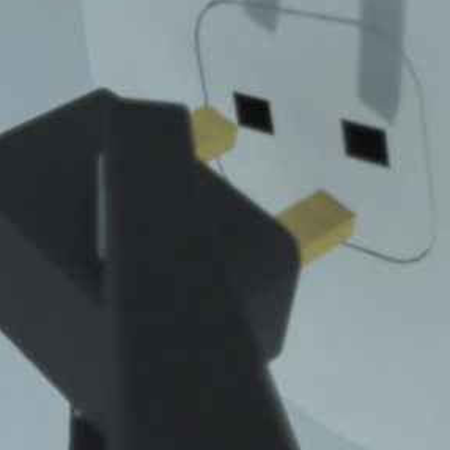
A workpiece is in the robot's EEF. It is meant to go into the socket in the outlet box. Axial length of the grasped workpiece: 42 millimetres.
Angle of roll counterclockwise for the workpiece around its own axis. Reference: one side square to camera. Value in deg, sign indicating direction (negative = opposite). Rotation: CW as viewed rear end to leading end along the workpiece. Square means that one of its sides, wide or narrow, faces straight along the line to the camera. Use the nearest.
35.1

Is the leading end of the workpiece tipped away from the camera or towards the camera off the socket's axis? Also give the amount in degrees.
away, 1.4 degrees

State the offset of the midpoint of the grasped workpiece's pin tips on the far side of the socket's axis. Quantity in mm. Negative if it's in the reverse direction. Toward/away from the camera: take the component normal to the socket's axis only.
-0.6

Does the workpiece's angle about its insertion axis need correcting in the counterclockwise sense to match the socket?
Yes.

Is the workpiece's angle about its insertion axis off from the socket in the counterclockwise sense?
No.

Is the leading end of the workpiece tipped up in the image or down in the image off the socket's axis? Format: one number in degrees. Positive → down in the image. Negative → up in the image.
-0.9

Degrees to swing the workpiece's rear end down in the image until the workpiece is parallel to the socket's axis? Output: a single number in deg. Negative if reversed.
-0.9

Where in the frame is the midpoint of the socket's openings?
(306, 127)

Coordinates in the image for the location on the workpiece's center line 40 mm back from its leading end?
(47, 297)

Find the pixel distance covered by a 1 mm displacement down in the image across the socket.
7.1

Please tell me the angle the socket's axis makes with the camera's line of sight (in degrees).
51.6 degrees

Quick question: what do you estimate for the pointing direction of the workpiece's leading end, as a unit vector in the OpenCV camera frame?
[0.75, -0.36, 0.56]

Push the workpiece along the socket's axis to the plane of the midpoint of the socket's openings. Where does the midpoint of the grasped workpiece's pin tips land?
(318, 144)

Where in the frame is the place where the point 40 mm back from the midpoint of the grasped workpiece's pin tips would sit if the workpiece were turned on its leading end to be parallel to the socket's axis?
(42, 294)
